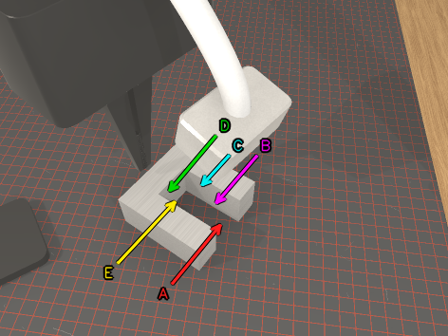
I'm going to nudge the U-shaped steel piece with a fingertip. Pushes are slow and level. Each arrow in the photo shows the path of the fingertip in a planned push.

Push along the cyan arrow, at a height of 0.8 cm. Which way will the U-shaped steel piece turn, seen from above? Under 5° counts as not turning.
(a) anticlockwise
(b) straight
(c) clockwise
b
